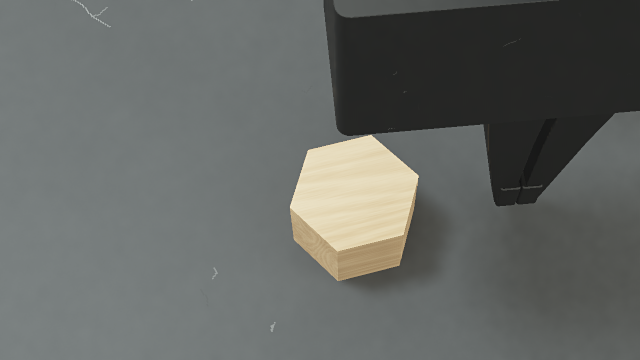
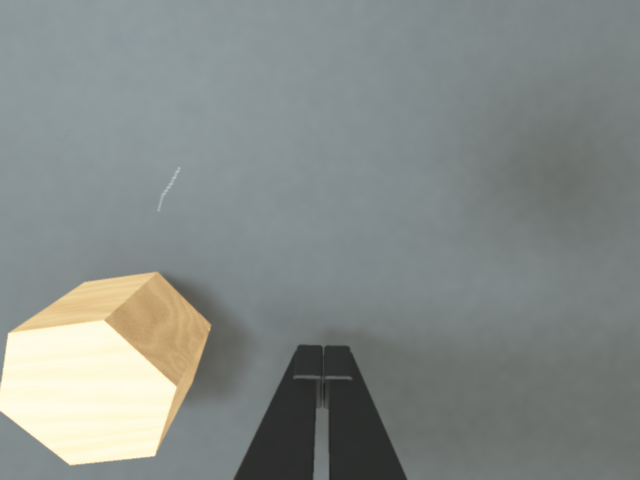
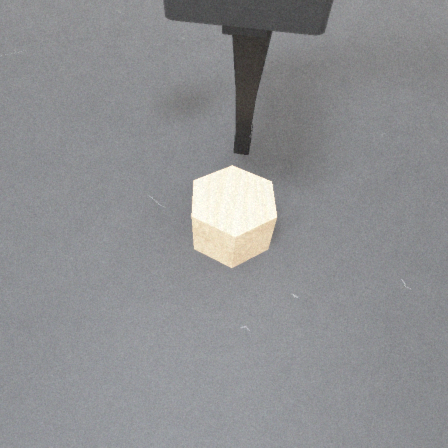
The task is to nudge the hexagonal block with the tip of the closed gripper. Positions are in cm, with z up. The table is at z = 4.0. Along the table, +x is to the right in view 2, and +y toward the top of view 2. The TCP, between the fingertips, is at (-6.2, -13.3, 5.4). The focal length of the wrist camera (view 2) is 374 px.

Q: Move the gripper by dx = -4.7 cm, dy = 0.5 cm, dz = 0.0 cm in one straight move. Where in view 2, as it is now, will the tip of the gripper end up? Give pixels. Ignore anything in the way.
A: (175, 343)

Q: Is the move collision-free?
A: No.
